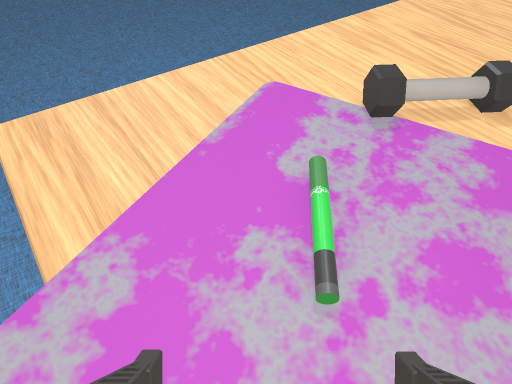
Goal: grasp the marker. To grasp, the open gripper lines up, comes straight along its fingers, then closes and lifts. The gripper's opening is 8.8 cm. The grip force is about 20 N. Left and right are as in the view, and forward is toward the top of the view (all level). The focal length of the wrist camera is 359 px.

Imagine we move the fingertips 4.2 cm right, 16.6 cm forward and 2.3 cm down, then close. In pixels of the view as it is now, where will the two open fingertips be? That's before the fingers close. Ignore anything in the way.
(264, 143) and (381, 144)

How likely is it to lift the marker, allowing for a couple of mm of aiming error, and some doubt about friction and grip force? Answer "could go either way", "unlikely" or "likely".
unlikely

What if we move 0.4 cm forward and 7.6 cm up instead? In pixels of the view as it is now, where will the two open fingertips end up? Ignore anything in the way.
(108, 241) and (482, 244)

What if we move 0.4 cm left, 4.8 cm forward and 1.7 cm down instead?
(178, 278) and (352, 279)

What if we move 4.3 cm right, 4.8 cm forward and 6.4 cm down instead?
(267, 319) and (413, 321)

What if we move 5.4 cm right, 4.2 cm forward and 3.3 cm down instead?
(291, 305) and (457, 307)

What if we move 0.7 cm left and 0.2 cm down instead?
(144, 370) and (373, 371)

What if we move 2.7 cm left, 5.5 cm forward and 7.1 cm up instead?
(76, 125) and (333, 128)
